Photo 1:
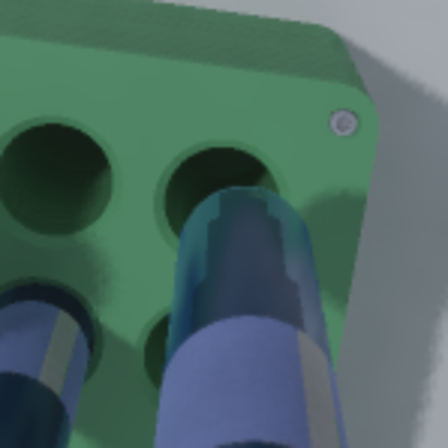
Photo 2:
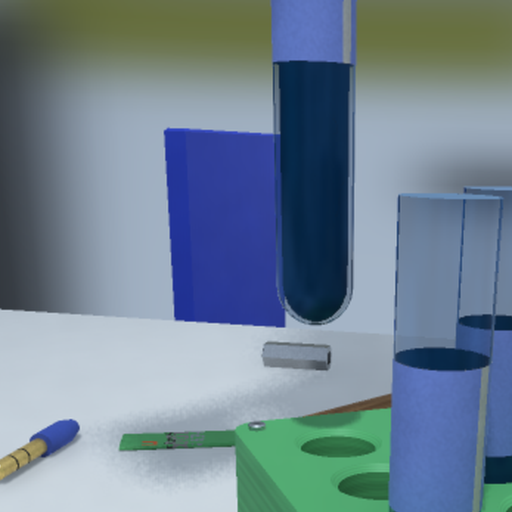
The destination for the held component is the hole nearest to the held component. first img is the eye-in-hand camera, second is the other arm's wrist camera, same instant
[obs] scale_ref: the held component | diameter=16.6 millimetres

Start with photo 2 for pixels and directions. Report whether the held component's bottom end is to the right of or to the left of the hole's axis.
left
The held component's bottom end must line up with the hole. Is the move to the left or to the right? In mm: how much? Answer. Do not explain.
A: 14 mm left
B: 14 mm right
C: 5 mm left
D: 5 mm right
D
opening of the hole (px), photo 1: (222, 206)
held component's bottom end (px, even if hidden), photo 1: (244, 233)
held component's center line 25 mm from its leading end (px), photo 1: (246, 299)
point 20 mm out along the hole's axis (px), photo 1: (222, 248)
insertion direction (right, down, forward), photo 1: [-0.01, -0.33, 0.95]
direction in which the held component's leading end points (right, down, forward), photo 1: [0.00, -0.32, 0.95]
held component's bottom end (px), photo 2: (315, 324)
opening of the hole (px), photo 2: (338, 442)
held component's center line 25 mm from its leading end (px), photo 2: (314, 206)
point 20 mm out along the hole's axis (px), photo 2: (339, 357)
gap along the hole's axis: 27 mm
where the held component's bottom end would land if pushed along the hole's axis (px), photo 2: (315, 441)
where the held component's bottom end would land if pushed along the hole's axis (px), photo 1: (241, 176)
